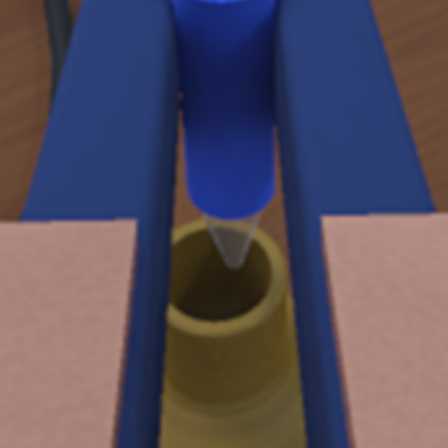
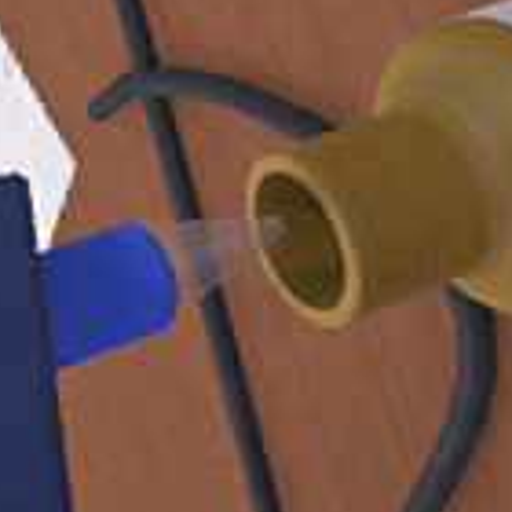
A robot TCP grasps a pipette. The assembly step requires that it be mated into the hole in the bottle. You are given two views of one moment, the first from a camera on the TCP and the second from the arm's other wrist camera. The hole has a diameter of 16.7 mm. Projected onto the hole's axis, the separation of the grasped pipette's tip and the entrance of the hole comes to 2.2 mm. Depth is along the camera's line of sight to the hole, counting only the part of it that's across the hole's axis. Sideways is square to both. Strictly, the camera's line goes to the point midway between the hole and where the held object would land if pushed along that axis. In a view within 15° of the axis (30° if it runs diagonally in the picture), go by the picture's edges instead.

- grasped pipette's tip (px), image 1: [234, 262]
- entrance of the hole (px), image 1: [215, 273]
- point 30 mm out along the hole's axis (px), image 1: [207, 138]
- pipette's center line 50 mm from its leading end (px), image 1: [224, 15]
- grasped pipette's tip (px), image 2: [279, 225]
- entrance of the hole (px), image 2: [297, 240]
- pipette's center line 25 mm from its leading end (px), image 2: [89, 295]
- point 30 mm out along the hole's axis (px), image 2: [70, 327]
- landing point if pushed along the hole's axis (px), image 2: [295, 219]
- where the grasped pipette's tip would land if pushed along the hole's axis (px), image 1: [234, 271]

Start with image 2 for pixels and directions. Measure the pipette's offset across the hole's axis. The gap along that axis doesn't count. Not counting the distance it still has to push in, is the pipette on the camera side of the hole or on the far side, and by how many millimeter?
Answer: On the camera side, 1.4 mm.

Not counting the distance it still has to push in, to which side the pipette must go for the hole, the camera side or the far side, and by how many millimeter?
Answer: To the far side, 1.4 mm.

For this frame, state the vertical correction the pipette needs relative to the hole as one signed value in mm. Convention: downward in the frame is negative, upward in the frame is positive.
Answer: -2.3 mm

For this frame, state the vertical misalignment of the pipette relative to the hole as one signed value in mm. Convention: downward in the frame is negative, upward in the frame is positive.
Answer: +2.3 mm

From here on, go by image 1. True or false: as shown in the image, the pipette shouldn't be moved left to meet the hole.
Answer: False

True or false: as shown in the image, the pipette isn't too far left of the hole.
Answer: True
